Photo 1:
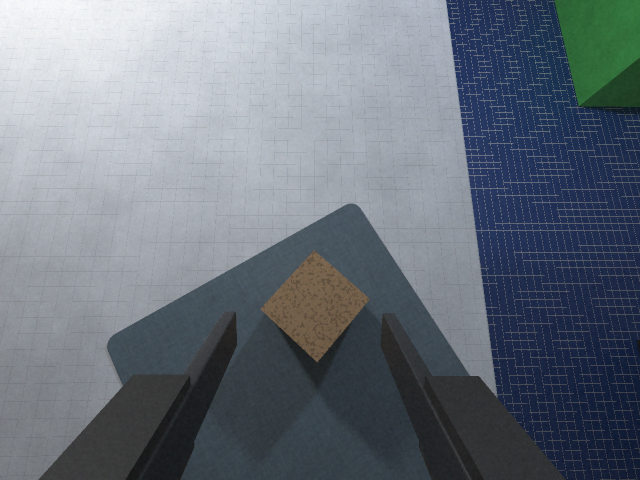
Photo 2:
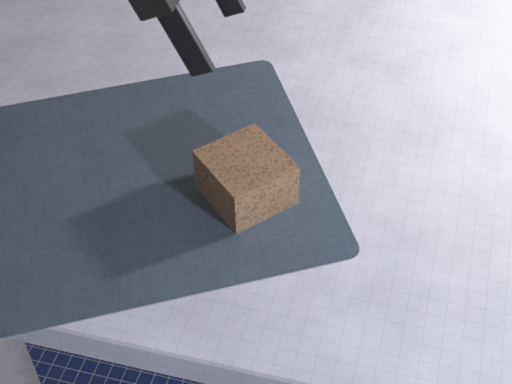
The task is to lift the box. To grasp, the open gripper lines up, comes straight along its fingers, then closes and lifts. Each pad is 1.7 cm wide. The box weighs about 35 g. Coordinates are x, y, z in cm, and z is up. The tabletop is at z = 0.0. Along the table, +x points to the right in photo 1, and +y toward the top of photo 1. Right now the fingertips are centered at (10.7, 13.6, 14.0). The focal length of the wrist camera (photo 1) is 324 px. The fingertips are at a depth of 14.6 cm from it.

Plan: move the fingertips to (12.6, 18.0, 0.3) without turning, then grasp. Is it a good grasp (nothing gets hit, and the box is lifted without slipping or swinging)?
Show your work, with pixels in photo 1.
Open fingertips: (294, 274) and (366, 275)
Their height above the table: 0.3 cm
Way in: a finger hits the box at (290, 300).
Answer: No.

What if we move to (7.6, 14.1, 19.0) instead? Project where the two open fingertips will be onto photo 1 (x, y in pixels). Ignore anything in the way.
(97, 317) and (314, 319)

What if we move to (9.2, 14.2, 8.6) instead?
(232, 317) and (338, 318)

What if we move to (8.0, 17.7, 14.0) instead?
(184, 241) and (320, 243)

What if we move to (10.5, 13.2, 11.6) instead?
(242, 335) and (367, 336)

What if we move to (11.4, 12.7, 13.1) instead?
(254, 348) and (392, 349)

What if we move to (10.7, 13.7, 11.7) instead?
(246, 325) and (371, 327)

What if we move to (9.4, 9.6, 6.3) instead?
(238, 389) and (338, 390)
